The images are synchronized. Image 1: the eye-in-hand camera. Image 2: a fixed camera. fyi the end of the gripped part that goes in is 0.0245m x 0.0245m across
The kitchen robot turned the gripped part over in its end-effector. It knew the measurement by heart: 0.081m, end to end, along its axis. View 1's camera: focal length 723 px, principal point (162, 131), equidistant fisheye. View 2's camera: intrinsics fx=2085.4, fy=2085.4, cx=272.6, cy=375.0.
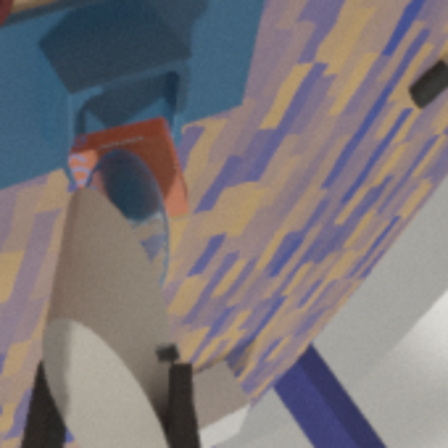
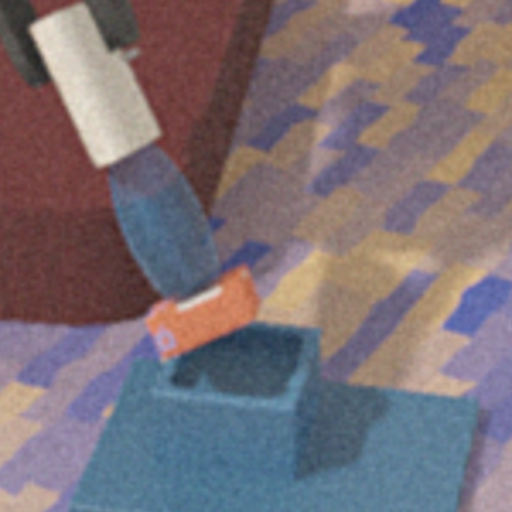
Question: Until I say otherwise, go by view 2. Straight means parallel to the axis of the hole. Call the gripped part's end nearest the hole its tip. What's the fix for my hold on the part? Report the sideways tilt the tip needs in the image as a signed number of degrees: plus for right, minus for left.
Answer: -23.9°
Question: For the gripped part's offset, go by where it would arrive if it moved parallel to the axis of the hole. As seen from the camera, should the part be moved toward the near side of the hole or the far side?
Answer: far
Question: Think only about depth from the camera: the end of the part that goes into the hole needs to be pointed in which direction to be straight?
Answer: Away from the camera
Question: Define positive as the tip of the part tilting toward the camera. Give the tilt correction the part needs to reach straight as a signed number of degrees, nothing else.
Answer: -26.3
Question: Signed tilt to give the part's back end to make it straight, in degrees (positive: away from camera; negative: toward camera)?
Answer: -26.3°
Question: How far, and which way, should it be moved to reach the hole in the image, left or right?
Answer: 5.6 mm right
